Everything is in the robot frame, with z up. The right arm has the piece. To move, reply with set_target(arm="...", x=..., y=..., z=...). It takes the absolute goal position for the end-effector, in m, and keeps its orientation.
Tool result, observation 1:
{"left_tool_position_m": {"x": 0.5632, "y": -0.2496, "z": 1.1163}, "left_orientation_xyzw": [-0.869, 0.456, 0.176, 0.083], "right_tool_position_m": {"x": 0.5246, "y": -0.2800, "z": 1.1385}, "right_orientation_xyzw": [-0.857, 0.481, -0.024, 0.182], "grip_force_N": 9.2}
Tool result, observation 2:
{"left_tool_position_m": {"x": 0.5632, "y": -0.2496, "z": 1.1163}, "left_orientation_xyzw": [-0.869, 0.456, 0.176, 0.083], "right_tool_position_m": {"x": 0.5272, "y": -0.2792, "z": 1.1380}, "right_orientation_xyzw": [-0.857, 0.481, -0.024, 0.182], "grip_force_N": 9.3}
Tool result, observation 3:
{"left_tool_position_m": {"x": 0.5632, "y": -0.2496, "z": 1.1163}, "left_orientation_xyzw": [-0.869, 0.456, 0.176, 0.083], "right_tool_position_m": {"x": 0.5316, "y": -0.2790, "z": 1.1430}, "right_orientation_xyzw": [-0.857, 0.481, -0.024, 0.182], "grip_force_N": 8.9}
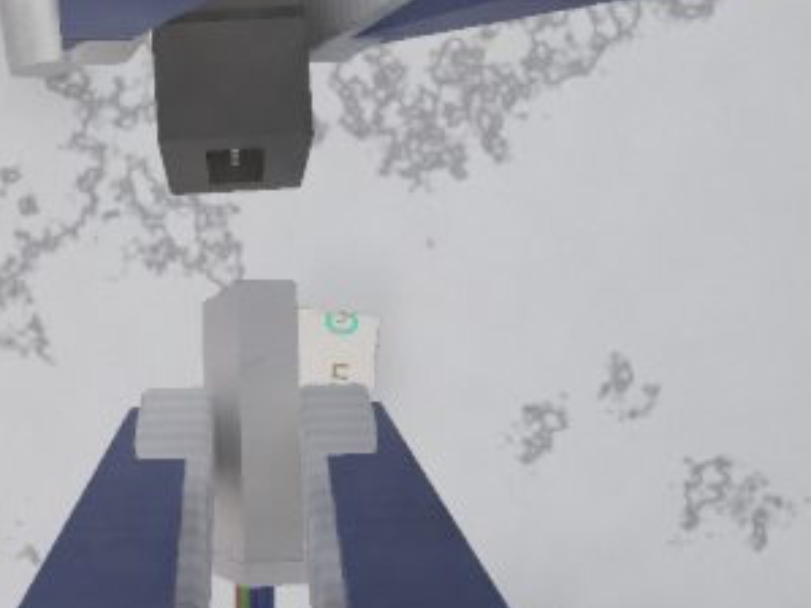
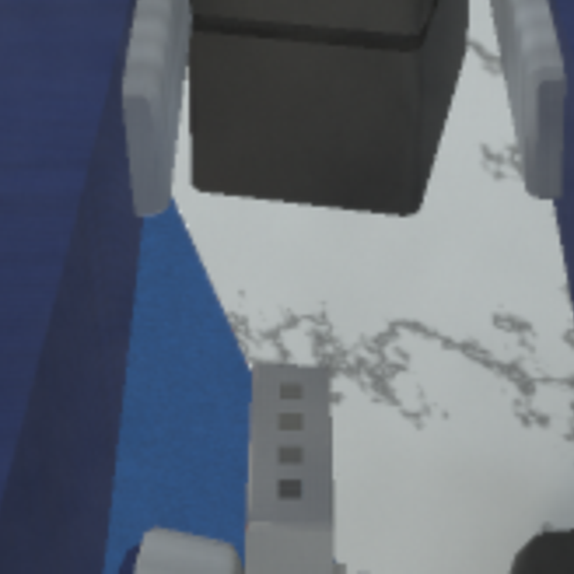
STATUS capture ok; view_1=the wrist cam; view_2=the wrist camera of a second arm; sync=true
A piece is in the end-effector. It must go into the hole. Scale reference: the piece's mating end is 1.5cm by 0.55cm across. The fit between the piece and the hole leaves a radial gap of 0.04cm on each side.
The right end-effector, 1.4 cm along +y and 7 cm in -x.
set_target(arm="right", x=0.4616, y=-0.2650, z=1.1430)
